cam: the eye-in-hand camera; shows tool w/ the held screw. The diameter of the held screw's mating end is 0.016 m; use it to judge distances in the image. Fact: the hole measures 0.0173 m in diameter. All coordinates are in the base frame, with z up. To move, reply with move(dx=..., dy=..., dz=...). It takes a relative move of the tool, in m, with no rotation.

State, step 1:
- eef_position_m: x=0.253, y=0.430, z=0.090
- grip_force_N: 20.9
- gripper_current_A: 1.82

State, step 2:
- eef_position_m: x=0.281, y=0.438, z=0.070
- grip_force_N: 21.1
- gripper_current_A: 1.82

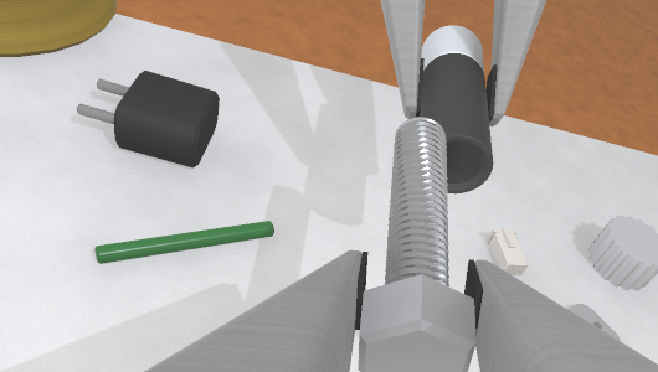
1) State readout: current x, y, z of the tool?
x=0.281, y=0.438, z=0.070

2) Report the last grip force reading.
21.1 N

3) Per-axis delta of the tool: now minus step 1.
x=0.028, y=0.008, z=-0.020
